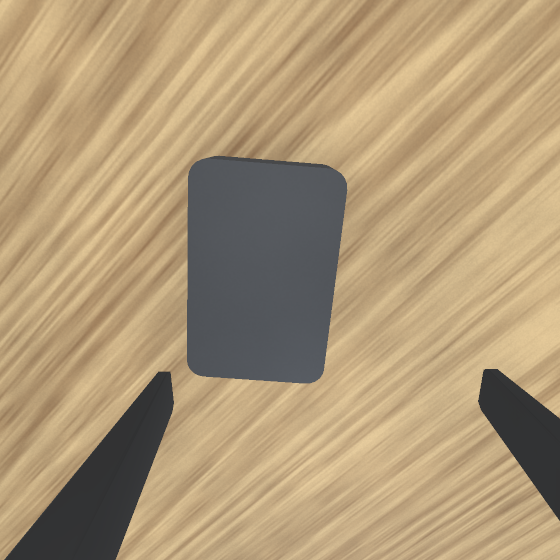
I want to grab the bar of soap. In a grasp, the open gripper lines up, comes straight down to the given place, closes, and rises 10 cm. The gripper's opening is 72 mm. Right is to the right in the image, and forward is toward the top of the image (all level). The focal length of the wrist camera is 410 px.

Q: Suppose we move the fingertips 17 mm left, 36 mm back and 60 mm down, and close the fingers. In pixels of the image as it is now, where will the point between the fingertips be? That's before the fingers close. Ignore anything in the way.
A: (264, 377)

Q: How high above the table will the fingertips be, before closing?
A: 10 mm

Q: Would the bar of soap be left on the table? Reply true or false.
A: true

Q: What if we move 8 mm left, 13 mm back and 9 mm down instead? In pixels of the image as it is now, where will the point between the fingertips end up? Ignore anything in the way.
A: (289, 409)

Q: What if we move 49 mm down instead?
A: (311, 306)

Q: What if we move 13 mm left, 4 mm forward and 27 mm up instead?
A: (269, 460)

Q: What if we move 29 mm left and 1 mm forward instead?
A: (202, 383)
